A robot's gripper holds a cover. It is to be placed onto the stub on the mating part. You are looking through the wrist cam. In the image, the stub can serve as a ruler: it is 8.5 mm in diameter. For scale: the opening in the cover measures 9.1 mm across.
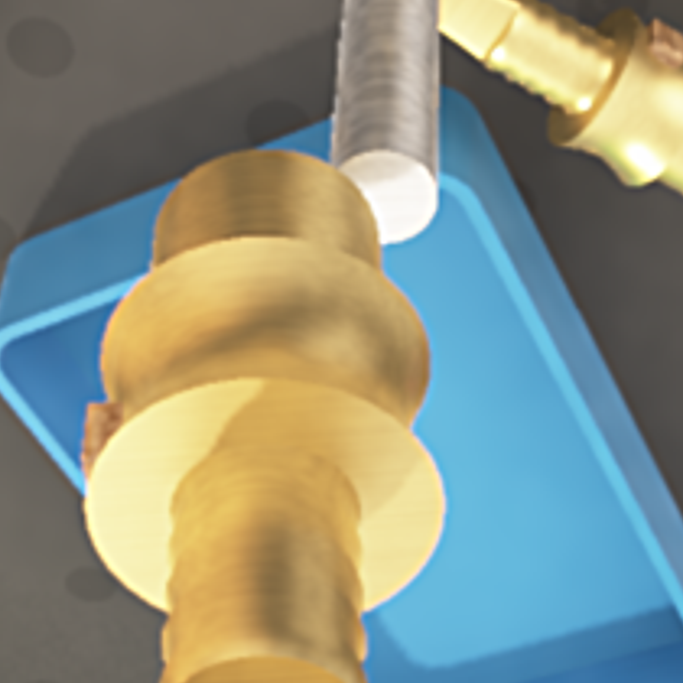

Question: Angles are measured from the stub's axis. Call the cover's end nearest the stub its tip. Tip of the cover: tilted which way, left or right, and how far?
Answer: 4° to the left

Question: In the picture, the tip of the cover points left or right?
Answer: left

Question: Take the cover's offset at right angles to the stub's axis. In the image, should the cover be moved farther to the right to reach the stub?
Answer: Yes

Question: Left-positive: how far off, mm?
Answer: 8 mm

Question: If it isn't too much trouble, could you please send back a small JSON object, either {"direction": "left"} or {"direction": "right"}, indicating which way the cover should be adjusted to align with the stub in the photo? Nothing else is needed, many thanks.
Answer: {"direction": "right"}
